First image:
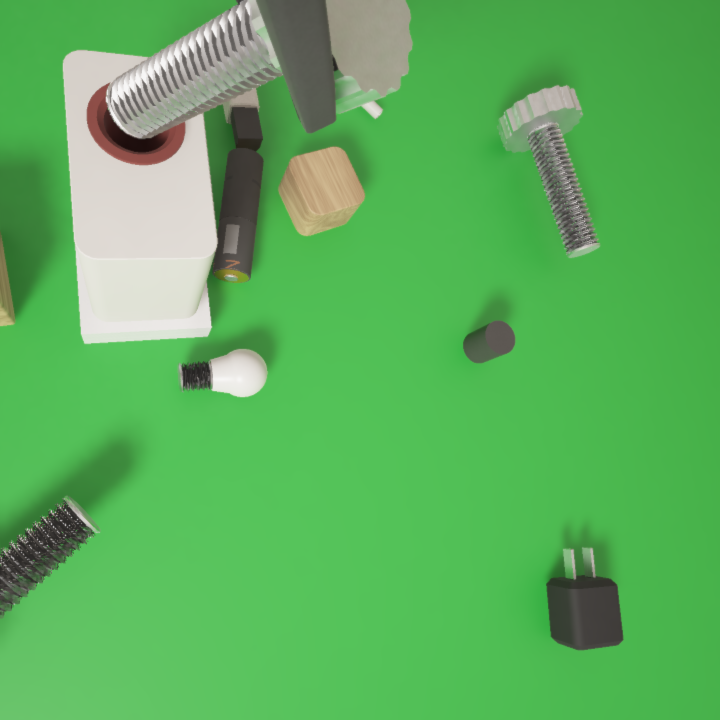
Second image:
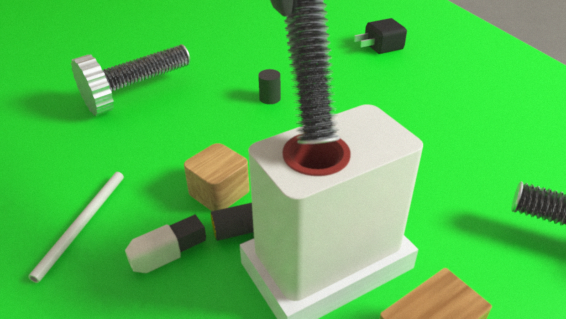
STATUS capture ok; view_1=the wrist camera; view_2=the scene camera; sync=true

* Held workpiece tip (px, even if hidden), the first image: [133, 108]
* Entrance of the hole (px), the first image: [137, 120]
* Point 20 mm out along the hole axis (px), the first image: [136, 82]
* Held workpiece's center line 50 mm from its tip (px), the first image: [235, 54]
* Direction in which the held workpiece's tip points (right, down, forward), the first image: [-0.80, 0.04, 0.60]
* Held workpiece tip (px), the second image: [318, 141]
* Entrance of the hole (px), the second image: [316, 151]
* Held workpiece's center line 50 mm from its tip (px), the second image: [306, 28]
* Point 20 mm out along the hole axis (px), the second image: [318, 115]
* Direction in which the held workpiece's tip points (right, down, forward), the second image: [0.11, 0.99, 0.11]
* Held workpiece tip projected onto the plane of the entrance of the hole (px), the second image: [318, 153]
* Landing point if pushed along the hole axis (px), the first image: [133, 120]

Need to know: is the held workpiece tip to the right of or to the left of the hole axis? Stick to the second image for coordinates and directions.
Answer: Right

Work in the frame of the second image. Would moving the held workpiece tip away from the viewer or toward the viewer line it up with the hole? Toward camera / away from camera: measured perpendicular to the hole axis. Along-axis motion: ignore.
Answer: Away

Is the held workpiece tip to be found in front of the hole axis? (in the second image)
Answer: Yes

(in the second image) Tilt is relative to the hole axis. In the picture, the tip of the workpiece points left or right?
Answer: right

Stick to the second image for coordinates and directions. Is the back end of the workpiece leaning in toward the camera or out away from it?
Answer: away
